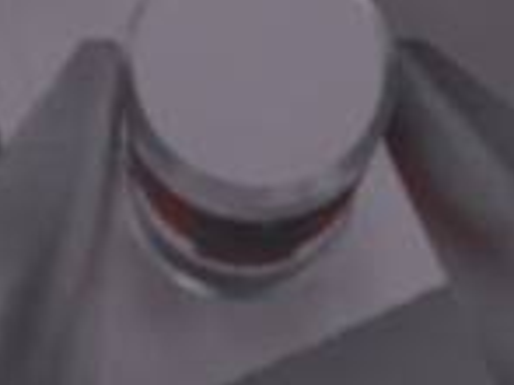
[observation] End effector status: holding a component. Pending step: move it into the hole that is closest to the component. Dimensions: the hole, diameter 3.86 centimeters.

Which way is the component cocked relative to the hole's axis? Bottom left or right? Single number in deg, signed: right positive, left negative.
+1.2
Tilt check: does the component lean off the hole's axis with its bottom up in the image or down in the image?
Down
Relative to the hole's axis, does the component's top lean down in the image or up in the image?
Up
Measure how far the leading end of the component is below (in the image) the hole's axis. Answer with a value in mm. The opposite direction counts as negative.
+1.1
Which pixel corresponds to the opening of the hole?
(237,175)
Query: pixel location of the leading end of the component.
(243,162)
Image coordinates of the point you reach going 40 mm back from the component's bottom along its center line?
(254,83)
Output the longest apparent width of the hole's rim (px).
222 px
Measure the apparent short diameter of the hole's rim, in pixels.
215 px
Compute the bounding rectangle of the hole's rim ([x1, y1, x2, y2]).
[129, 70, 346, 290]
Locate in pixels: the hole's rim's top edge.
(235,70)
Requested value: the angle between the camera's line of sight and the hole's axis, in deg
12.1°
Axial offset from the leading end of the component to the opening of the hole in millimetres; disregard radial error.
Can't tell exactly from nearly end-on: probably 0 to 20 mm. A side view would help.
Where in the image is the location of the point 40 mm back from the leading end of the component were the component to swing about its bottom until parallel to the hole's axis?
(260,97)
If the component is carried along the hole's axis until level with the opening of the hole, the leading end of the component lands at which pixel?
(237,182)
